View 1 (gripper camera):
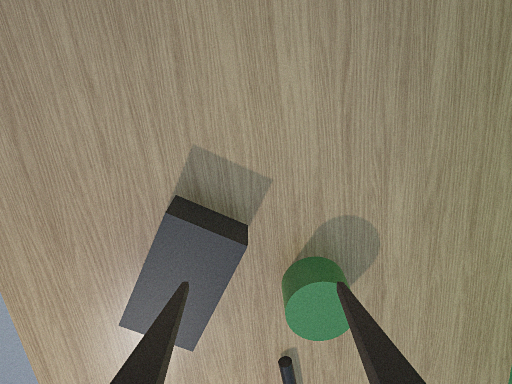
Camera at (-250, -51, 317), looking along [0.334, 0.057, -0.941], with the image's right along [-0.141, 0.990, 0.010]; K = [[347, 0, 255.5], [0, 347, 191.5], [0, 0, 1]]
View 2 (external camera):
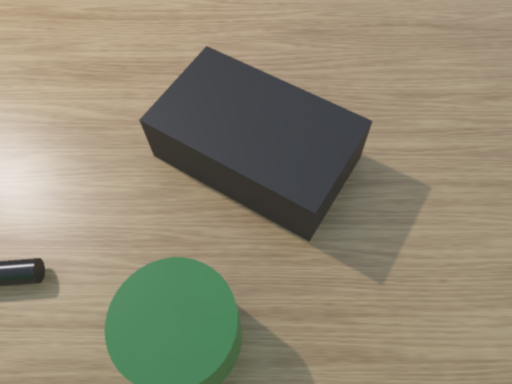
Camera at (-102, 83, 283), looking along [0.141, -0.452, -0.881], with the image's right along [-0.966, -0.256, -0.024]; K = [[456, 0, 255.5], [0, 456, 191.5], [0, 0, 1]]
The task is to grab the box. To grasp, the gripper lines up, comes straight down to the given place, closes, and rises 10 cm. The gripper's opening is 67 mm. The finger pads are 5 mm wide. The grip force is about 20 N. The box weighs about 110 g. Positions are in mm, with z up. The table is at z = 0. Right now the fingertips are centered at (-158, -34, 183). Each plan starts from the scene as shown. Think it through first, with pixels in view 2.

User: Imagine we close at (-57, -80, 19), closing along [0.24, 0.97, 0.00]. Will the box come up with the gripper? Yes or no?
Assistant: Open fingertips: (238, 195) and (284, 122)
Their height above the table: 19 mm
Way in: a finger hits the box at (288, 100).
Answer: No

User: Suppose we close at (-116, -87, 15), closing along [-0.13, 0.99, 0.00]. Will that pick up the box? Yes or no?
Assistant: Open fingertips: (346, 213) and (349, 129)
Their height above the table: 15 mm
Way in: clear.
The fingers overlap it by 29 mm from their tips.
They meet a corner or a slope.
That's too steep for friction to hold.
Answer: No
